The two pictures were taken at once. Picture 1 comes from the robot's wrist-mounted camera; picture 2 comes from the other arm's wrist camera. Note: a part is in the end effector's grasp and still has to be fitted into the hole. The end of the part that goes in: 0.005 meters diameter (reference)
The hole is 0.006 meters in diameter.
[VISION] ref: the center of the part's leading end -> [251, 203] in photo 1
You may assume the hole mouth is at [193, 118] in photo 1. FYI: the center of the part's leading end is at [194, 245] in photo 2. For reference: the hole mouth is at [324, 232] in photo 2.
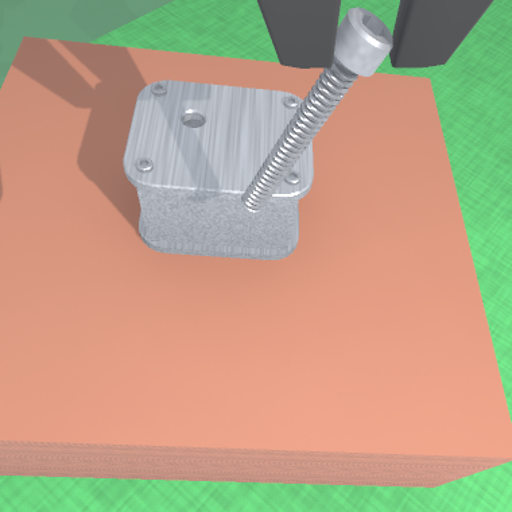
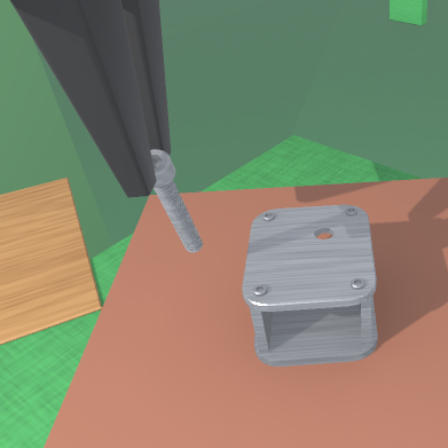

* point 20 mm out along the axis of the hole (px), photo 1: [188, 39]
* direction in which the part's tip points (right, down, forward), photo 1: [-0.46, 0.42, 0.78]
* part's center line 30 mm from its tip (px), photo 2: [163, 183]
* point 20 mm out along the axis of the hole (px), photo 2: [319, 179]
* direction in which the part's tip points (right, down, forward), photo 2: [-0.03, 0.51, 0.86]
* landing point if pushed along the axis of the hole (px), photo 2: [201, 272]
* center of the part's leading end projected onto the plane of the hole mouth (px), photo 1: [248, 235]

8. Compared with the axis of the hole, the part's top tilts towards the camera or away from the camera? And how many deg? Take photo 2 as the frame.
towards, 22°

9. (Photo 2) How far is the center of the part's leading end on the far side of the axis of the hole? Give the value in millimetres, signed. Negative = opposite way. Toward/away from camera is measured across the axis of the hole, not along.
-8.7

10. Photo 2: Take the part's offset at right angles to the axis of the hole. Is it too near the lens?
Yes

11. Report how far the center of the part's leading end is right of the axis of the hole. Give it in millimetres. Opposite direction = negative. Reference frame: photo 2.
-38.3

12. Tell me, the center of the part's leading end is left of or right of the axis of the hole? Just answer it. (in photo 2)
left
